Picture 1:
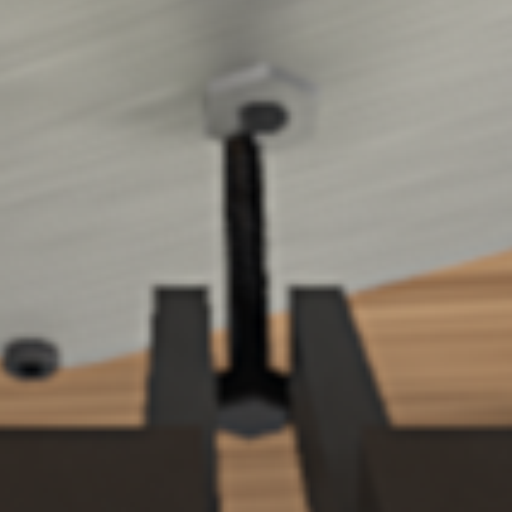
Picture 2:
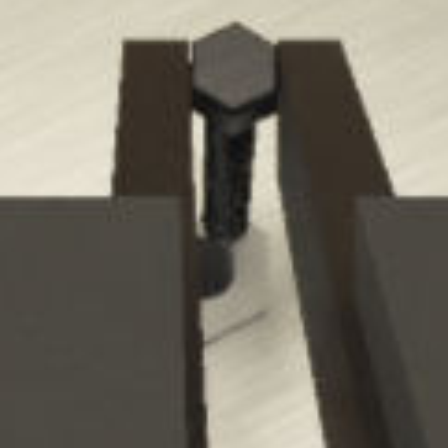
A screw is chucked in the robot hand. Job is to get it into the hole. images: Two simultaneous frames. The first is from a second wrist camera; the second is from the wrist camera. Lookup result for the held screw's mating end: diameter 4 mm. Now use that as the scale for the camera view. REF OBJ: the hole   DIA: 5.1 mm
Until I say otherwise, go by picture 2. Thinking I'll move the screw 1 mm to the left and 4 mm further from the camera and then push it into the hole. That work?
Not yet. That move goes the wrong way. Move the screw 1 mm to the left and 4 mm nearer to the camera. Then guide it straight in.
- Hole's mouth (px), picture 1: (261, 118)
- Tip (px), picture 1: (242, 144)
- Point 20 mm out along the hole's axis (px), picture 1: (270, 312)
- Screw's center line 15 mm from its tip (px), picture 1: (246, 285)
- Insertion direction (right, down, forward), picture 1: [0.00, -0.67, 0.75]
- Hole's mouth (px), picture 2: (204, 266)
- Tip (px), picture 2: (224, 221)
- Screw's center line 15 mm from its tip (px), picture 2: (229, 142)
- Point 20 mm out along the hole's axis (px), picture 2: (209, 160)
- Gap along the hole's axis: 0 mm
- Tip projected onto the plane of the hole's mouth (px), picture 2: (224, 222)
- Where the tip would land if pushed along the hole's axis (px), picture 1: (242, 142)
